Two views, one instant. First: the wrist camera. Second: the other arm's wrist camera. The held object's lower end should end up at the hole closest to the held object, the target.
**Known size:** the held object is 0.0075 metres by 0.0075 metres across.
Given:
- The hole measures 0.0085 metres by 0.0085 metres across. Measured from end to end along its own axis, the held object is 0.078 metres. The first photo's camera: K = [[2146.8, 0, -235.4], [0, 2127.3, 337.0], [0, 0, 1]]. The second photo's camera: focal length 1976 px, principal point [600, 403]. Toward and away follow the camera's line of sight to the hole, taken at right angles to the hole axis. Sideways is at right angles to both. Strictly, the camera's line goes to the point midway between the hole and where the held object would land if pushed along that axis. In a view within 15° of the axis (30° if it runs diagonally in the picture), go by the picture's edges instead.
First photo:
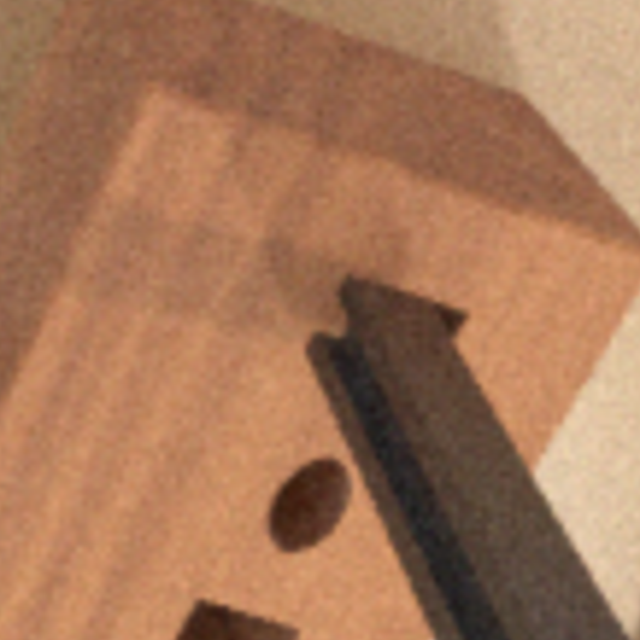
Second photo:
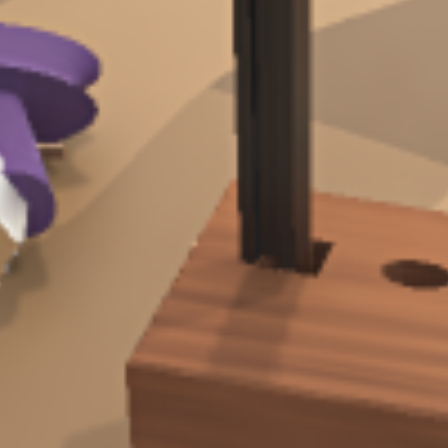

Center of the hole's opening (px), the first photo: [399, 340]
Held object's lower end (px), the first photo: [367, 326]
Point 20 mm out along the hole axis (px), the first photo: [465, 462]
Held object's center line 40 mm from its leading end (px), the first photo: [511, 605]
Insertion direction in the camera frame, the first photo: [0.02, -0.45, 0.89]
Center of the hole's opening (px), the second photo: [295, 254]
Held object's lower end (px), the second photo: [276, 252]
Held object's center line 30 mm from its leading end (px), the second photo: [273, 51]
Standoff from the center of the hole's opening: 3 mm
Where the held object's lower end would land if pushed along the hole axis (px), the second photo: [276, 270]
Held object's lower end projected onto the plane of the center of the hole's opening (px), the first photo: [358, 311]
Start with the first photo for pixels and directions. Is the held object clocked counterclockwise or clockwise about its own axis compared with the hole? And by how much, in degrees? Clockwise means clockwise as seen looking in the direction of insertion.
Clockwise, 2°
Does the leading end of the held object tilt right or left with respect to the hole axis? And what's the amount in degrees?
0°
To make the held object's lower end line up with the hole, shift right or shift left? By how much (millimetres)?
Right, 2 mm
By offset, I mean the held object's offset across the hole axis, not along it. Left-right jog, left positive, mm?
-2 mm
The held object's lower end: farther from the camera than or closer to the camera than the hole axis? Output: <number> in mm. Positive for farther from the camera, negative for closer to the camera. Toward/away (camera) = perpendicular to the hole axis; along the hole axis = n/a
-4
